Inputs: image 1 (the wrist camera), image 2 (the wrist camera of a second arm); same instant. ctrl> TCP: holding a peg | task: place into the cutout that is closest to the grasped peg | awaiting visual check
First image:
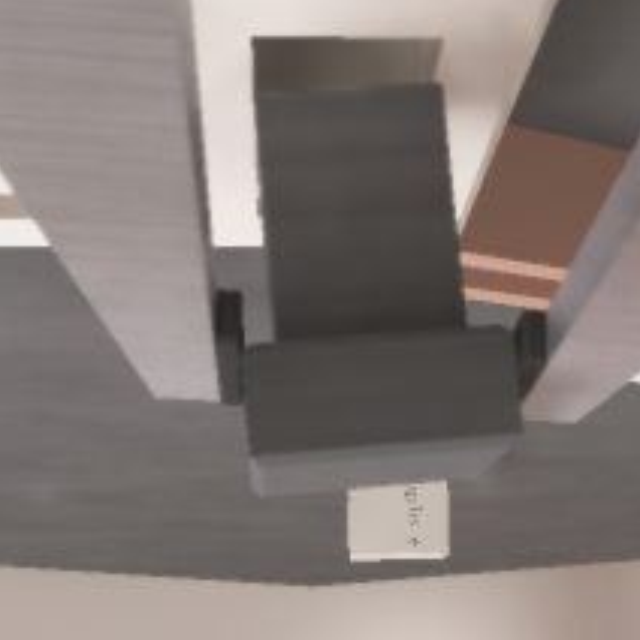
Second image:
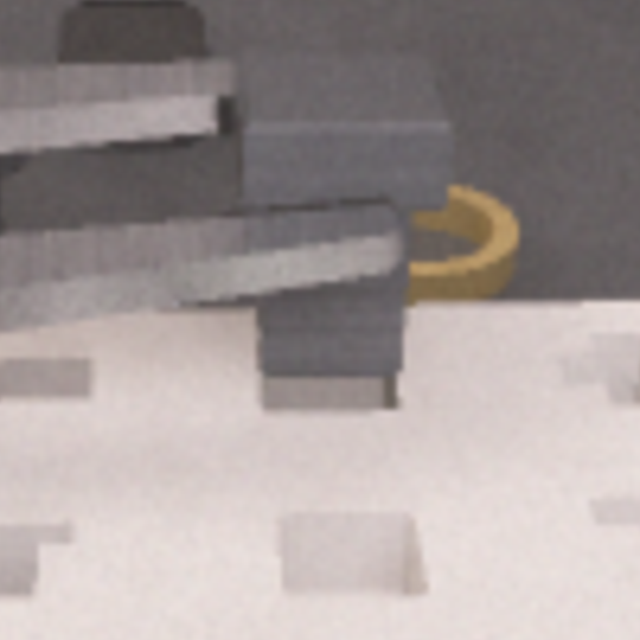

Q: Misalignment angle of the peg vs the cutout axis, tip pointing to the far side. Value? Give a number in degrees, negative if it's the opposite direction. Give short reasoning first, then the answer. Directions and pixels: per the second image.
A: If it were straight, the peg would be seen about 58° from end-on
It's seen about 63° from end-on
Its back end leans 63 - 58 = 5° to the far side, so its tip points to the near side
Answer: -5
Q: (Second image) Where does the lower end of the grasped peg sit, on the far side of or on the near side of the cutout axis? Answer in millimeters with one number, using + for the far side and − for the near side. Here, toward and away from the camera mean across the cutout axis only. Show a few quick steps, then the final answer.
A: The second image: tip at (326, 346), cutout at (326, 374)
The first image: tip at (343, 119), cutout at (343, 76)
Let g be the gap along the axis, d the offset away from the second image's camera, and s the offset to the right in the second image
s ≈ -0.1 mm
In the second image it looks 3.7 mm out along the axis: 0.84 g + 0.54 d = 3.7
In the first image it looks -0.1 mm across the axis (right is positive): 0.99 d - 0.15 s = -0.1
Solving: g = 4.5 mm, d = -0.1 mm
Answer: -0.1
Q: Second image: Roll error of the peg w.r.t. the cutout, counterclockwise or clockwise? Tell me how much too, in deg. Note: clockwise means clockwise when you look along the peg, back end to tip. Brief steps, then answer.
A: Across its tip, its midline runs from (262, 346) to (390, 346)
Matched to the cutout, that would run from (262, 346) to (390, 346)
So it's rolled about 0°
Answer: 0°
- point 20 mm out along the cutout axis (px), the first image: (347, 272)
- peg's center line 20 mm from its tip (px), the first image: (362, 316)
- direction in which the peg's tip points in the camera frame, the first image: [-0.10, -0.99, 0.04]
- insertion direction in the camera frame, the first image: [-0.02, -1.00, 0.07]
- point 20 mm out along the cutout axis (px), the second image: (331, 241)
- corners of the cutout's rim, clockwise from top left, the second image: (254, 339), (387, 337), (401, 410), (261, 413)
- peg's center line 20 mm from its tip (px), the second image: (334, 205)
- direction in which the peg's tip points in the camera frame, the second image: [0.00, 0.83, 0.55]
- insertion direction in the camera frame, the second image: [0.02, 0.79, 0.61]
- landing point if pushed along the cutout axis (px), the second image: (325, 374)
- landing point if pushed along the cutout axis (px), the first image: (342, 76)
